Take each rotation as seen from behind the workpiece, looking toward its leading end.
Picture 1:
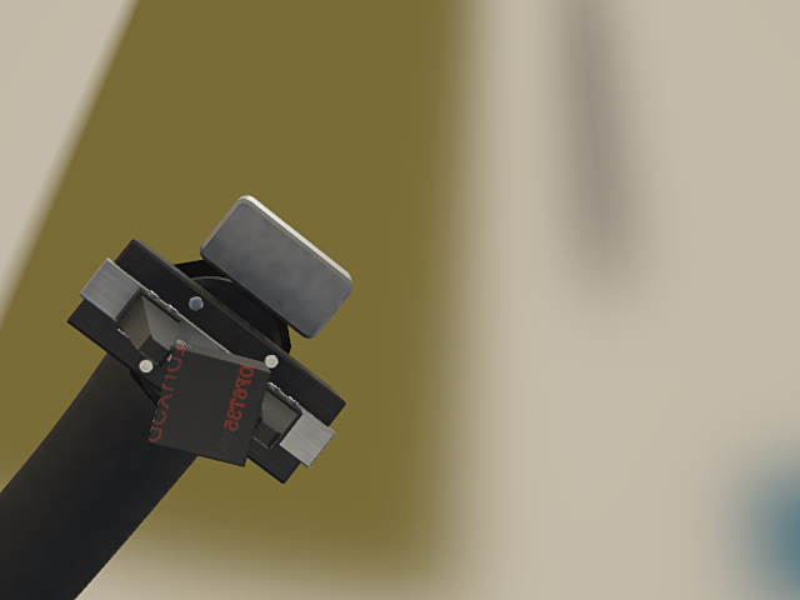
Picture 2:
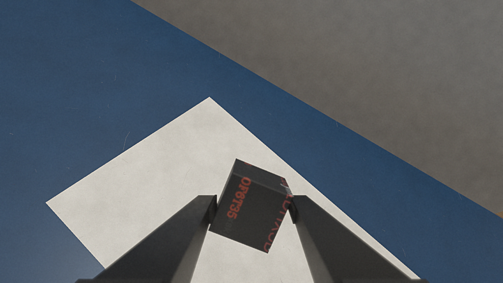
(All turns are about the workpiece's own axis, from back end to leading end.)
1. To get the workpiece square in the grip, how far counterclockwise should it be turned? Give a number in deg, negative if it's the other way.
23

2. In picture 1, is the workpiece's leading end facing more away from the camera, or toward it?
toward
